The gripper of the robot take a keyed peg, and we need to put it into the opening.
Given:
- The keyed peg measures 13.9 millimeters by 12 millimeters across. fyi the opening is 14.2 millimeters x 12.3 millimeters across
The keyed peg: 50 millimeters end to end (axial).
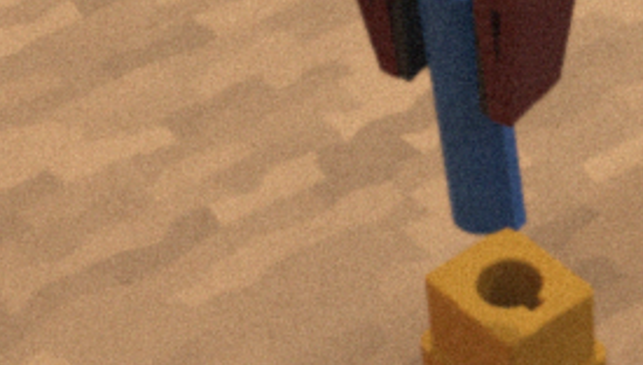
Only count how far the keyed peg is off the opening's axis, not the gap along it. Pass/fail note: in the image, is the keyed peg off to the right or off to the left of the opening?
Off to the left
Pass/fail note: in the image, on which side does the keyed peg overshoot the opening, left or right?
Left
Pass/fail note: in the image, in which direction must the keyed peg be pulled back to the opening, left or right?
Right
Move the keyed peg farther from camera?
Yes
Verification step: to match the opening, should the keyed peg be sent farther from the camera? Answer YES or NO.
YES
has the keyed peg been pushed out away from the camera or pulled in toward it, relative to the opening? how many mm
pulled in toward the camera, 2.5 mm
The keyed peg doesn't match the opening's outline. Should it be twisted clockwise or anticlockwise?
clockwise
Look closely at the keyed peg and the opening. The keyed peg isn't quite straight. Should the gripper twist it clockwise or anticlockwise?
clockwise
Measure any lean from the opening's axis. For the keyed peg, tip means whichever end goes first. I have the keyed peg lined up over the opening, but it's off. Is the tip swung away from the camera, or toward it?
Toward the camera.
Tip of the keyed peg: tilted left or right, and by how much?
Right by 3°
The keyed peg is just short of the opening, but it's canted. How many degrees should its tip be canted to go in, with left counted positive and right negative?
+3°
